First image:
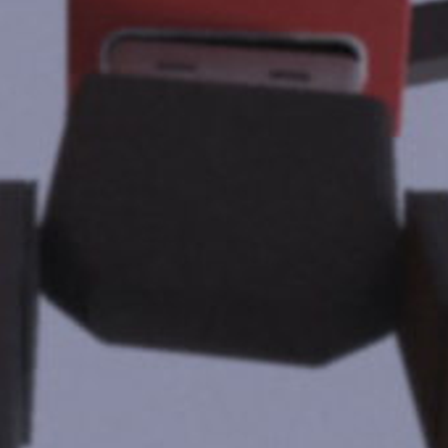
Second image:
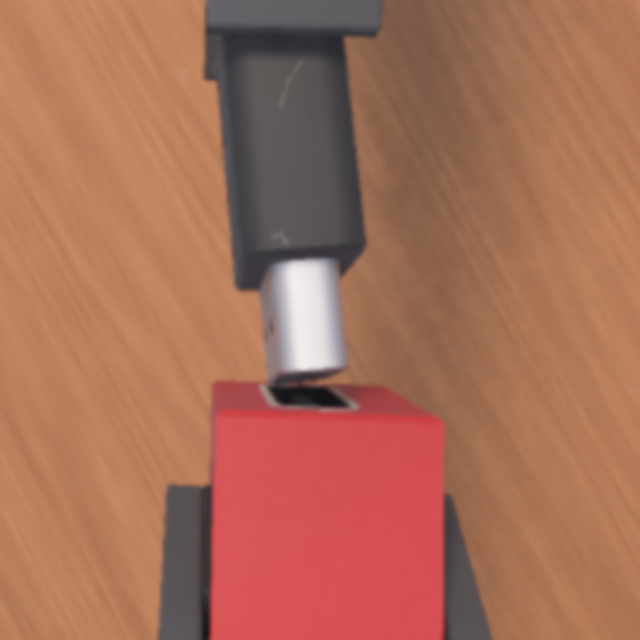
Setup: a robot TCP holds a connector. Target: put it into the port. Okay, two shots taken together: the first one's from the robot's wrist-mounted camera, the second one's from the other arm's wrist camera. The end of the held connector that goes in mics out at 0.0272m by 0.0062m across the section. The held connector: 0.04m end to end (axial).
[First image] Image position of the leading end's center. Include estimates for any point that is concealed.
(234, 71)
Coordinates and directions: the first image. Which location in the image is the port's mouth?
(232, 64)
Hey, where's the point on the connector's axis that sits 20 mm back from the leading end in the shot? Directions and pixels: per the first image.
(223, 184)
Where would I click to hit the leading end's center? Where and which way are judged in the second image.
(305, 377)
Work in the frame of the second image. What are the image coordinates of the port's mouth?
(304, 395)
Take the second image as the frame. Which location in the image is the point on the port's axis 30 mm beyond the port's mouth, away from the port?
(310, 83)
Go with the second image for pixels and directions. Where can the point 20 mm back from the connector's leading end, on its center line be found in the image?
(285, 171)
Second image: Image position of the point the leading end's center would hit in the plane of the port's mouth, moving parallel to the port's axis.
(305, 395)
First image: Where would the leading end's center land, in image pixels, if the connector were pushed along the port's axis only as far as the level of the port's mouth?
(233, 64)
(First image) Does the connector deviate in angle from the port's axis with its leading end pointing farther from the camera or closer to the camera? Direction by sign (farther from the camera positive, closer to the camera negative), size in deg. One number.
-5
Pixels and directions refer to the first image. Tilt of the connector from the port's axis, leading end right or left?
Right
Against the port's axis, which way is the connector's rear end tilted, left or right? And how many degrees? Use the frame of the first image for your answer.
7° left
